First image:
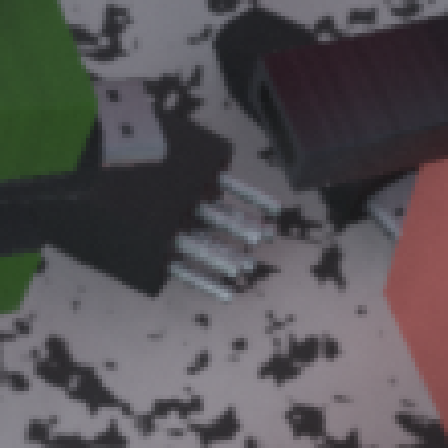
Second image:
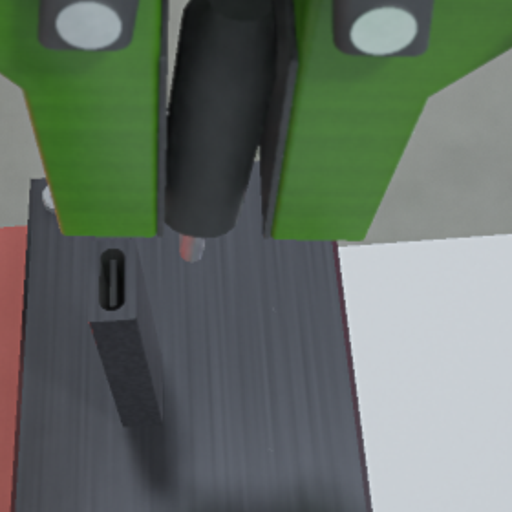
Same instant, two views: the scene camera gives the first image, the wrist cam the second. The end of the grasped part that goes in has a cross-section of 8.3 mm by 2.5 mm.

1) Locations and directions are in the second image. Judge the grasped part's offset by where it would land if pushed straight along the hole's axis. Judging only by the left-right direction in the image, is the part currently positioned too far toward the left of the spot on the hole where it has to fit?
No
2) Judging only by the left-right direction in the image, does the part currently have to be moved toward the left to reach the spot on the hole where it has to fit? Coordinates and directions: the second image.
Yes
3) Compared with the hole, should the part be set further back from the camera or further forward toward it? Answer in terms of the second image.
Further back
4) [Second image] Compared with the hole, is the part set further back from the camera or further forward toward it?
Further forward
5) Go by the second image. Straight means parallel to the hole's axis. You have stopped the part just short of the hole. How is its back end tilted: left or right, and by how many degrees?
Right, 12°
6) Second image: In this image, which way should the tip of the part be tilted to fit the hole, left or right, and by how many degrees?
Right, 12 degrees
